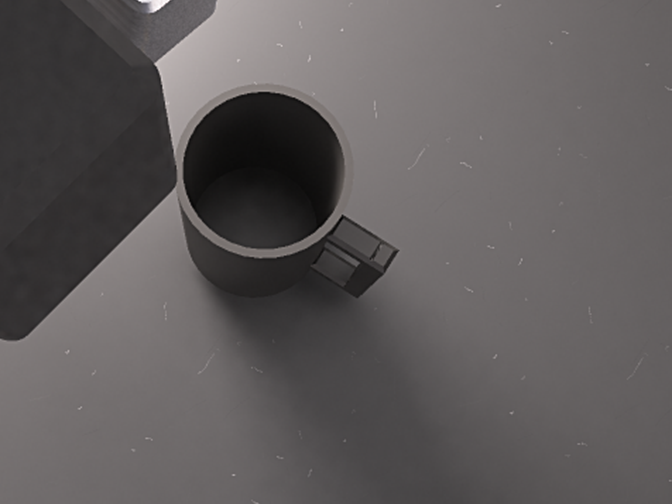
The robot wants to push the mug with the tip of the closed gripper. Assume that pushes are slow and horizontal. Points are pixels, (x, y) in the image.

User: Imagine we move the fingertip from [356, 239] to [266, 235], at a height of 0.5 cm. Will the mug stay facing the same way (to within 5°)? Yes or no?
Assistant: Yes
